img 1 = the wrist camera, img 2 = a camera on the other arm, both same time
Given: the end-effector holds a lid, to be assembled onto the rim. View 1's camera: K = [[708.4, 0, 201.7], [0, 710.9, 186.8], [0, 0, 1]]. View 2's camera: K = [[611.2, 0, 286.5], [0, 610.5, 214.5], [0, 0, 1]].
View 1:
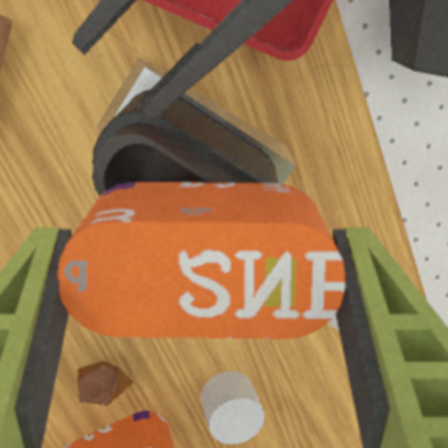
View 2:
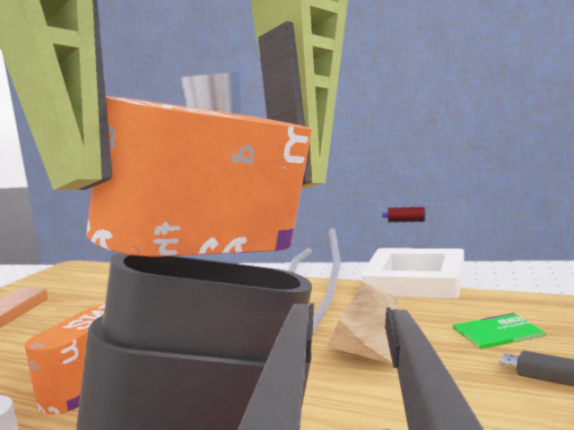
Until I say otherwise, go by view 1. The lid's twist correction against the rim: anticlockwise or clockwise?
The twist correction is clockwise.
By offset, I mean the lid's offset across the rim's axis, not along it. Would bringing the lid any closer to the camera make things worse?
No
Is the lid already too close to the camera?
No
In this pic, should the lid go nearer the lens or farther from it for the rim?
Nearer
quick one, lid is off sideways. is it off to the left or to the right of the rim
to the right
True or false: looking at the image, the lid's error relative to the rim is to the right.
True
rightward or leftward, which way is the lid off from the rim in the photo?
rightward
